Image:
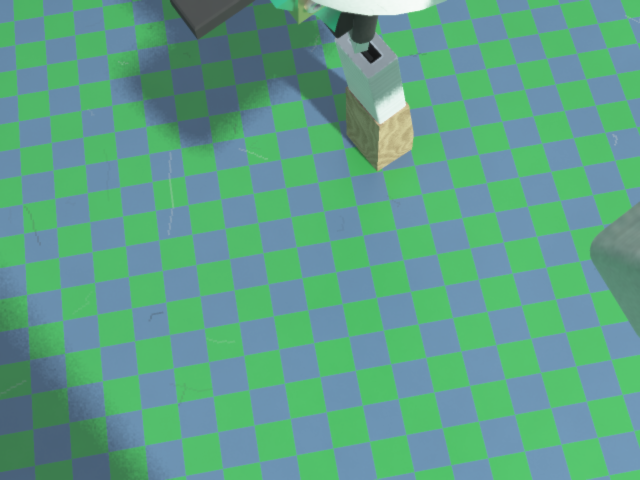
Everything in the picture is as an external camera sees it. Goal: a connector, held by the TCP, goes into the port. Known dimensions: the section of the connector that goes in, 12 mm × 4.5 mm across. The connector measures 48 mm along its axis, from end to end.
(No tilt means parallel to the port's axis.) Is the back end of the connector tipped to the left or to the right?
right
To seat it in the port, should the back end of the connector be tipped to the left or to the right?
left
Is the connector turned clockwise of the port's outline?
Yes.
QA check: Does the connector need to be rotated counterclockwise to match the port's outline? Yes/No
Yes
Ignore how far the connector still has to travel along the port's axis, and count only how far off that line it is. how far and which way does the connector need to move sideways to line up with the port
2 mm right
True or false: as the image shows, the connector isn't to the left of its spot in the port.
False
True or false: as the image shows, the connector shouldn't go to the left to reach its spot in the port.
True
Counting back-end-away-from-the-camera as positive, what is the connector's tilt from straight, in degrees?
-11.5 degrees
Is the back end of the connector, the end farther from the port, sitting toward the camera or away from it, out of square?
Toward the camera
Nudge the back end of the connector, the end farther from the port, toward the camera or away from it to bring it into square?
Away from it
